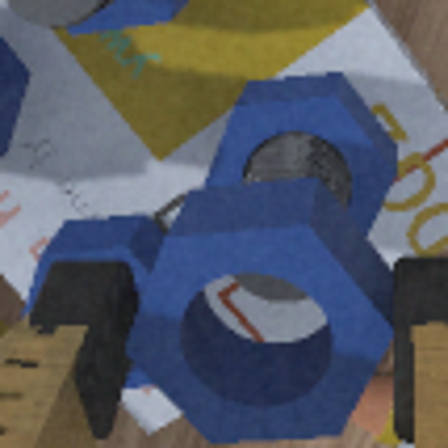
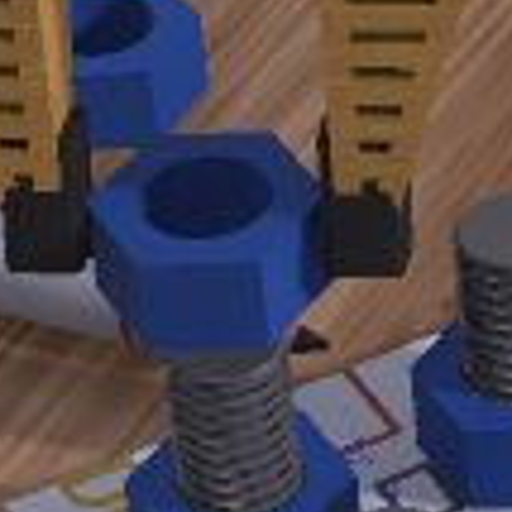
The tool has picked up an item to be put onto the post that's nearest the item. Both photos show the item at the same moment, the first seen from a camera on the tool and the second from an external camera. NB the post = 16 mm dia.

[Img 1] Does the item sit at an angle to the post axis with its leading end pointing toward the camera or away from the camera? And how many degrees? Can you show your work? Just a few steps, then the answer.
Leading end at [271, 283]
10 mm back along its center line: [260, 325]
If it were straight, that would be at [260, 325]
The difference has a component of 0.0 px away from the camera
At about 7.92 px/mm, that's 0.0 / 7.92 = 0.0 mm
Its back end leans asin(0.0 / 10) = 0° that way
Answer: 0 degrees
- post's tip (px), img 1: [279, 250]
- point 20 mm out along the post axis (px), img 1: [258, 330]
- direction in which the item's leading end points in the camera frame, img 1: [0.03, -0.38, 0.93]
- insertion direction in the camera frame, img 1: [0.03, -0.38, 0.93]
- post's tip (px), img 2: [223, 340]
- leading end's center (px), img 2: [216, 284]
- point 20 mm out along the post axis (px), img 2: [207, 213]
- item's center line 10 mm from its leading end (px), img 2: [208, 220]
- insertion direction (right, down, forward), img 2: [0.09, 0.82, 0.57]
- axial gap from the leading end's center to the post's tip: 8.8 mm
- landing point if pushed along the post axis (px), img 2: [223, 340]
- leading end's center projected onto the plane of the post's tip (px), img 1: [279, 250]
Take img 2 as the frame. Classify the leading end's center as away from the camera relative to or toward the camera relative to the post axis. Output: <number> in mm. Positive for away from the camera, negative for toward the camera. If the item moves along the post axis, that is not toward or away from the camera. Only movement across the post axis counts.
0.0
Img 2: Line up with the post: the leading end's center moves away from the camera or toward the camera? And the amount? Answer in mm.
0.0 mm
